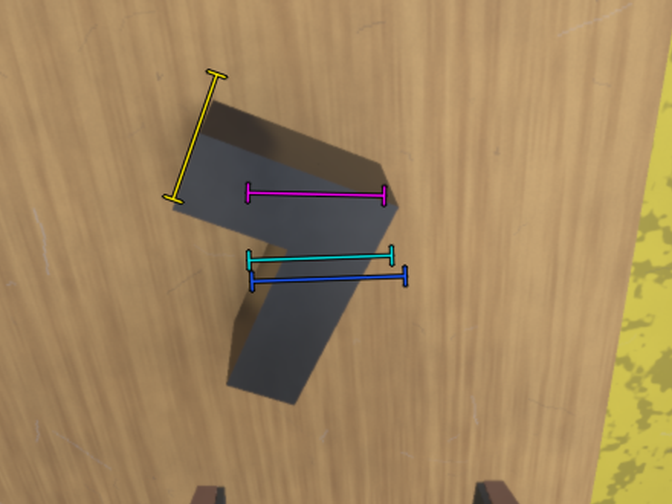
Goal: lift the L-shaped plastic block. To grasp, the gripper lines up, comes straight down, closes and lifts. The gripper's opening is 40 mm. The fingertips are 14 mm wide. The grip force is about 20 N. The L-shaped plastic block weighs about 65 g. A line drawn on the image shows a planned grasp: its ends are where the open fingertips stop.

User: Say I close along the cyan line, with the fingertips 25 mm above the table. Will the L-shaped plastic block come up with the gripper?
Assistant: Yes.
